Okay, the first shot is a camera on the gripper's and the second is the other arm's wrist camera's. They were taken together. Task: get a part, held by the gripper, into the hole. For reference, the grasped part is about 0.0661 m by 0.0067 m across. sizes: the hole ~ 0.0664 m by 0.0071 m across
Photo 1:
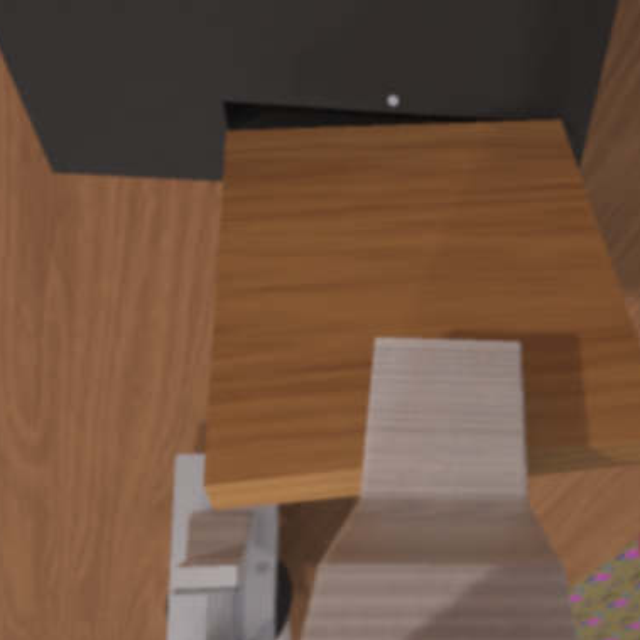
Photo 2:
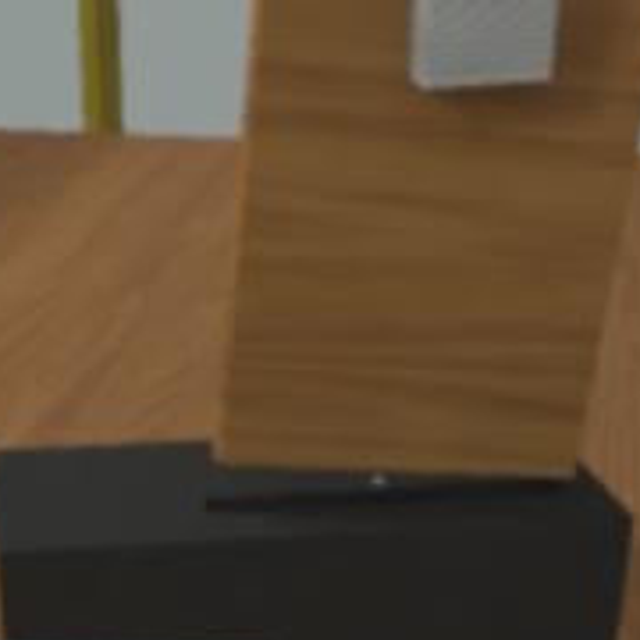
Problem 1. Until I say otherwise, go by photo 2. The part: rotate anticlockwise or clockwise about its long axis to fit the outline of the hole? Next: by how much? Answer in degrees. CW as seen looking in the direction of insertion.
clockwise, 2°
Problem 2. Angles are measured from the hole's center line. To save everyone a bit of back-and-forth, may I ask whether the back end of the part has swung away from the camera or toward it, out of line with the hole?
Away
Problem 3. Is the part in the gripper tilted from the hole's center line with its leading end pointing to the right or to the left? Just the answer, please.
left
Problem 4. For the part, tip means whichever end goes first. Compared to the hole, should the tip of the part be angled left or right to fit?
Right.
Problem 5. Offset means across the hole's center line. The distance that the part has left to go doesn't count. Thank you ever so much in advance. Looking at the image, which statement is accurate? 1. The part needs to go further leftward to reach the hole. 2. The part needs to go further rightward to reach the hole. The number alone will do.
1
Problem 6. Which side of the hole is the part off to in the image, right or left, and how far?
Right, 1.2 mm
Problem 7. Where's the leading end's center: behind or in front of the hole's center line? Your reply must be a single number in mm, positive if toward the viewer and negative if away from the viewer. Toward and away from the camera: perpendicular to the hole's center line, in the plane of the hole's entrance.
-1.4
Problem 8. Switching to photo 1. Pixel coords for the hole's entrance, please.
[393, 127]
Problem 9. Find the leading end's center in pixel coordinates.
[400, 139]
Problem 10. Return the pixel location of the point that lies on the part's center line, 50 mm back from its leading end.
[426, 320]
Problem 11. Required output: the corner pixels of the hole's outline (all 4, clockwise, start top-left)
[222, 101], [553, 123], [548, 151], [228, 132]
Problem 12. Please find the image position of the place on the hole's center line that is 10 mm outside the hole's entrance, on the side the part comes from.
[392, 159]
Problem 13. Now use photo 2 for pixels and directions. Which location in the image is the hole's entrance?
[387, 495]
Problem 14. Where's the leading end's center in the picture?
[395, 466]
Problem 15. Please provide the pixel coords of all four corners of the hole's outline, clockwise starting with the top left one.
[202, 497], [557, 479], [569, 493], [208, 512]
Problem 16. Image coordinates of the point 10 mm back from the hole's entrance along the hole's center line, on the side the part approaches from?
[390, 441]
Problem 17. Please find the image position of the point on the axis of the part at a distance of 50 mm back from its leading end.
[439, 169]
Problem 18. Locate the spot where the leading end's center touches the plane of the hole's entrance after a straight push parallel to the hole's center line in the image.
[394, 493]
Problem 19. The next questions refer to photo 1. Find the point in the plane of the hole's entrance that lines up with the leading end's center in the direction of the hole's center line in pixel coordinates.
[400, 124]
